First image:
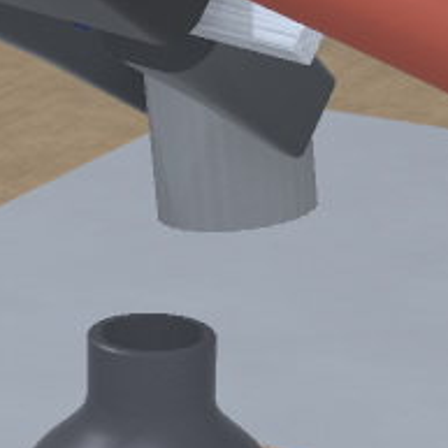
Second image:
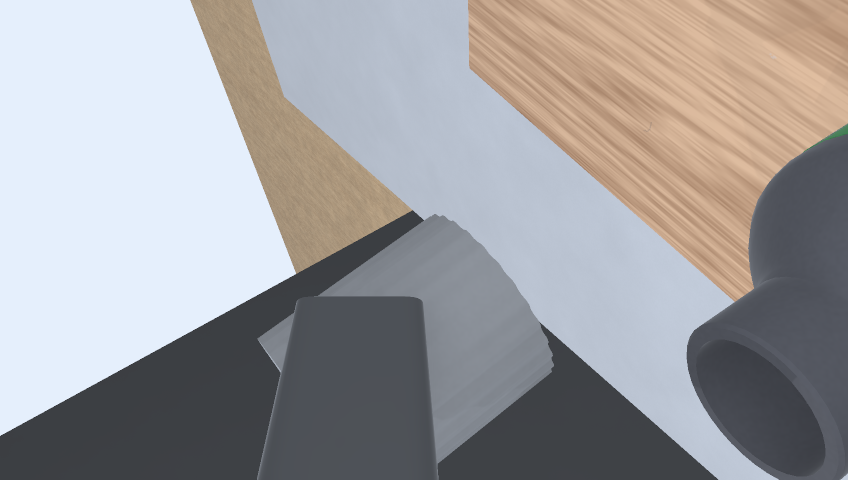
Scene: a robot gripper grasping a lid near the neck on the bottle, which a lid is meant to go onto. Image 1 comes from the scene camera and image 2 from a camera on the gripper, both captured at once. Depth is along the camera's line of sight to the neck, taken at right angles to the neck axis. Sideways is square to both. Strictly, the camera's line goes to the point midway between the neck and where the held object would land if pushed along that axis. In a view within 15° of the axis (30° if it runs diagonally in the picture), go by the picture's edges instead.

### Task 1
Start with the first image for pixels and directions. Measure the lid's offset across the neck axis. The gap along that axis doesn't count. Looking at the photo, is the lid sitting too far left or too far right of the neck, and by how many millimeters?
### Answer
Too far right, 15.0 mm

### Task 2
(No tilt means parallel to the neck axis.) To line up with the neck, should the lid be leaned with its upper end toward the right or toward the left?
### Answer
Its upper end should be leaned toward the right.

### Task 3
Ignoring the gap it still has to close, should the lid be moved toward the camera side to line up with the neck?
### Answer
Yes

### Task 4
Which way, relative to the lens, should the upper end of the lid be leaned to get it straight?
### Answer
Toward the lens

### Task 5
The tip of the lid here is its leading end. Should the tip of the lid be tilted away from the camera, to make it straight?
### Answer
Yes
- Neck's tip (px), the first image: (152, 333)
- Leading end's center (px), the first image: (237, 210)
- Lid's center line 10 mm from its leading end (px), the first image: (232, 157)
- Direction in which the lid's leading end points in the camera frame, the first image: [0.09, 0.90, 0.42]
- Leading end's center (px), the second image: (487, 295)
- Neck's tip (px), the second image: (756, 407)
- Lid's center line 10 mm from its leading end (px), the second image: (436, 333)
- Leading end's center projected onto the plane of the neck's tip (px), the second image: (546, 259)
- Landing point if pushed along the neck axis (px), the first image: (235, 269)
